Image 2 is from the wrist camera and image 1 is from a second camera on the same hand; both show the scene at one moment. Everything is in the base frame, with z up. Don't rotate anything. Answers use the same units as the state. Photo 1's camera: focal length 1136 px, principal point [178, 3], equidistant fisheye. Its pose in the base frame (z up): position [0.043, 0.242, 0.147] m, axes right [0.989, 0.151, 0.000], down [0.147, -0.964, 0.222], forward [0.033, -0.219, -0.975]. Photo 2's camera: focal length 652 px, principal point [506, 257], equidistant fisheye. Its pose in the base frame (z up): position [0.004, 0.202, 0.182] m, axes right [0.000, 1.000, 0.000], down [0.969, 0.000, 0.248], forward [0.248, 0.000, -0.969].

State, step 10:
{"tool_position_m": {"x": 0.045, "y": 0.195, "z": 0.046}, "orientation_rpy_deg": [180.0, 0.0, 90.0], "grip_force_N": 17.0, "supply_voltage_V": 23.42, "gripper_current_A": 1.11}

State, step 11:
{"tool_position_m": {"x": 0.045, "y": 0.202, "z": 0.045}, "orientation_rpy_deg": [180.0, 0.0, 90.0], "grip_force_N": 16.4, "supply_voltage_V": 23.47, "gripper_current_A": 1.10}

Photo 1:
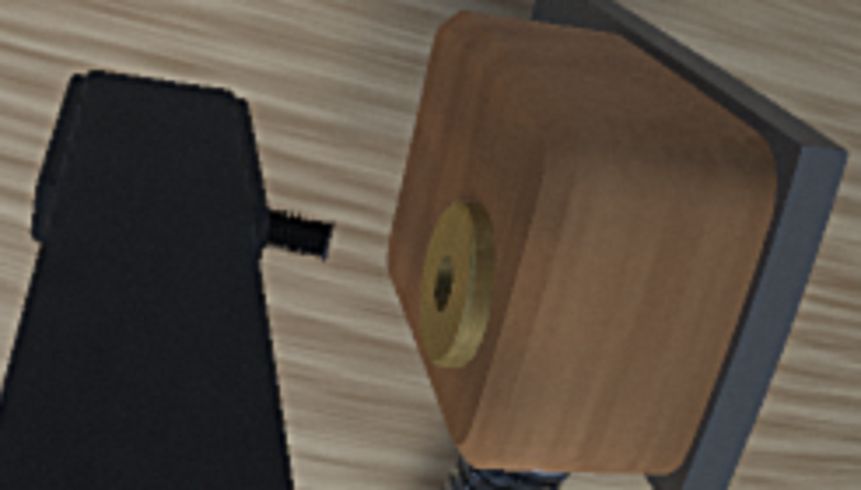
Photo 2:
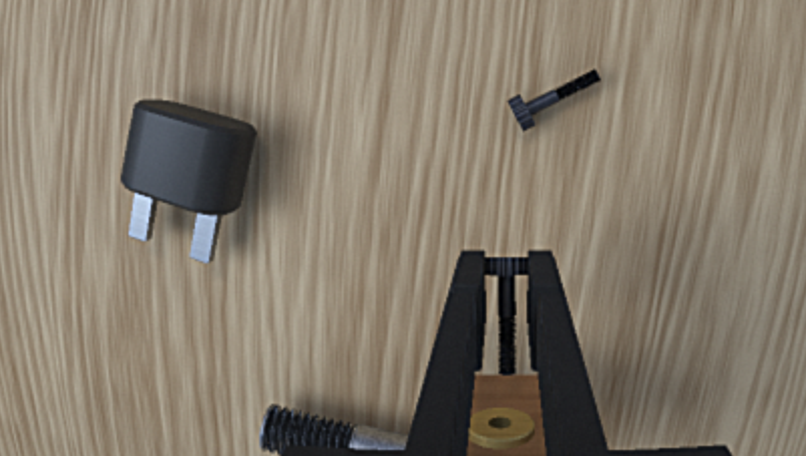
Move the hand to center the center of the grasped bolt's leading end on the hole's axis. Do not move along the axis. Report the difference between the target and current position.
{"x": 0.000, "y": -0.002, "z": 0.003}
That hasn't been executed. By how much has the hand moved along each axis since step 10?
{"x": 0.000, "y": 0.007, "z": -0.001}
